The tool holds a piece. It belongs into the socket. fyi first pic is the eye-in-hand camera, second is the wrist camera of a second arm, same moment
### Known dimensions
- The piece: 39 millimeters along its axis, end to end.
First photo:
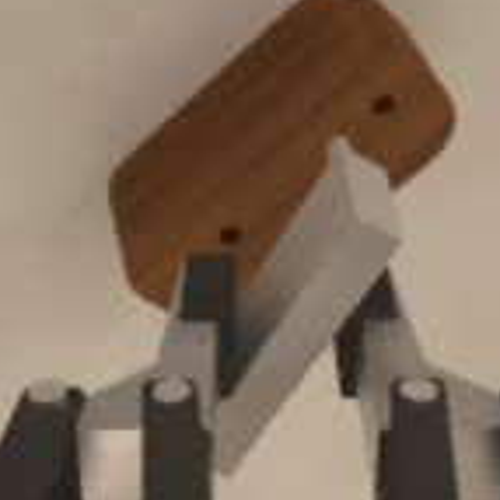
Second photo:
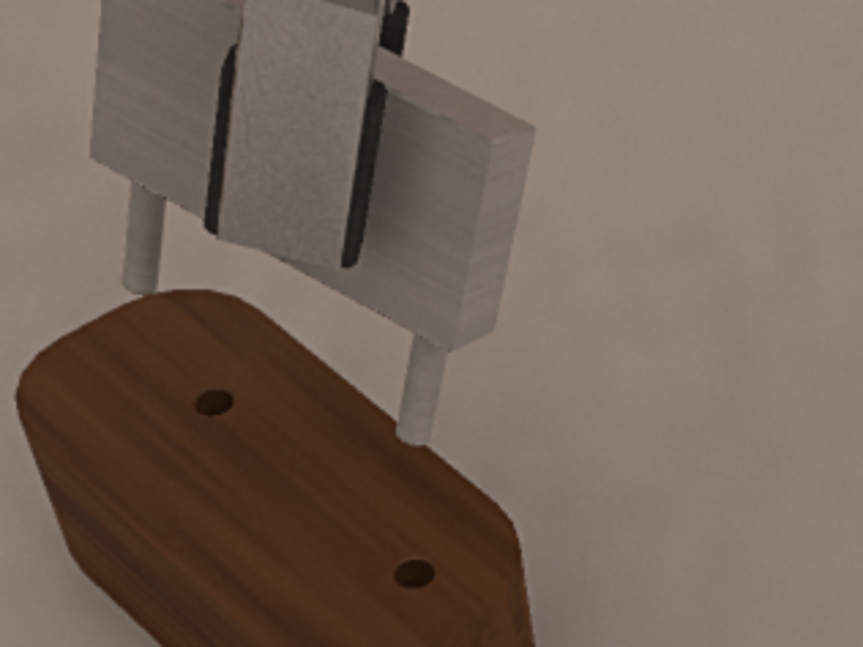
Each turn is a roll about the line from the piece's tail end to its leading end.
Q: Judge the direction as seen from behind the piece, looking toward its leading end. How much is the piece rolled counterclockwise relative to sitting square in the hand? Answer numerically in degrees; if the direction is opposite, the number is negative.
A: -29.9

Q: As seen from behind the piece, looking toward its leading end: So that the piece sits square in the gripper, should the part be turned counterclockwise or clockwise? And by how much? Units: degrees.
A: 29.9 degrees counterclockwise

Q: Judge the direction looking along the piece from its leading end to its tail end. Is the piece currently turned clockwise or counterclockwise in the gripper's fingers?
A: Counterclockwise
